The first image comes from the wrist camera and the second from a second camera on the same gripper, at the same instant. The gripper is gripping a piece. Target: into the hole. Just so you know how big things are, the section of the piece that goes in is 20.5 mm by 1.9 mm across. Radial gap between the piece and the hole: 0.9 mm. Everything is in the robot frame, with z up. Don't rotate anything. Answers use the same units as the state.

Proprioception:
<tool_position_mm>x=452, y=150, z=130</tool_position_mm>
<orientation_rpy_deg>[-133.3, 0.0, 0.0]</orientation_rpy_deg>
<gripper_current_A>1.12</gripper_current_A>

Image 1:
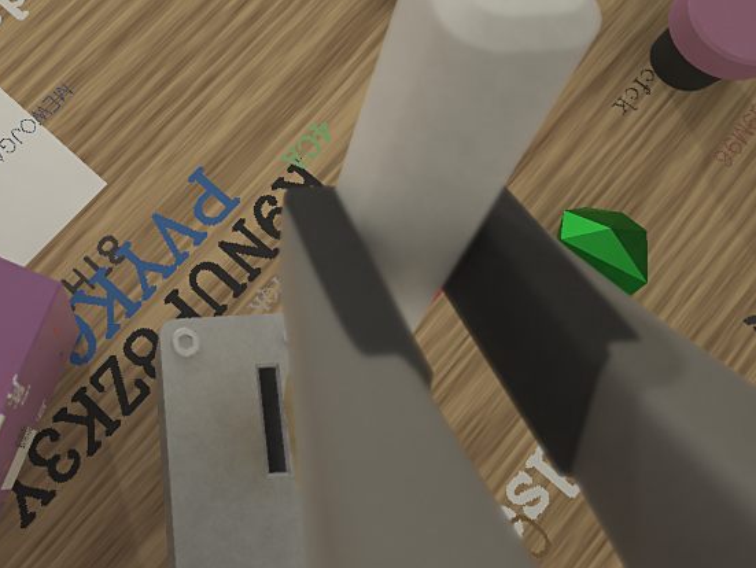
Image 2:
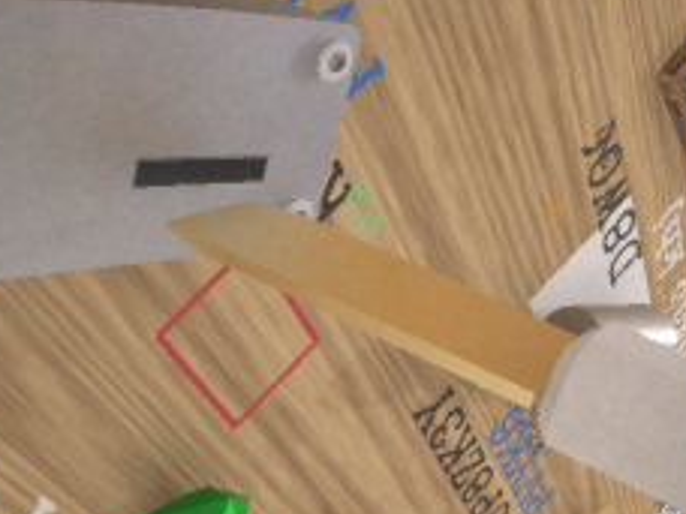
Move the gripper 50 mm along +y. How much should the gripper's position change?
x=0, y=50, z=0
